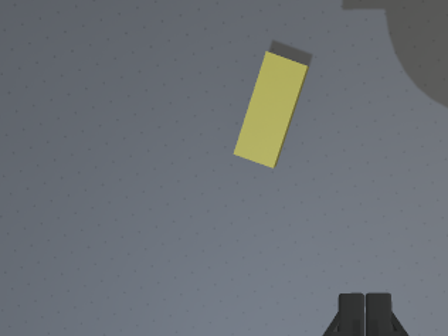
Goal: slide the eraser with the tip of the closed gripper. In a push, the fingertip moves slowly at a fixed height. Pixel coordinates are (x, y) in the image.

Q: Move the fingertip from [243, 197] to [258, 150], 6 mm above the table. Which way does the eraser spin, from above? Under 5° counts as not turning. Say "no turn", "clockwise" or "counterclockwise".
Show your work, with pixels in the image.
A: In the image, it goes mostly up.
The center of mass is at [271, 110].
The push's line passes through the center of mass.
Pushing up, through the center of mass, slides it with almost no turn.
Answer: no turn
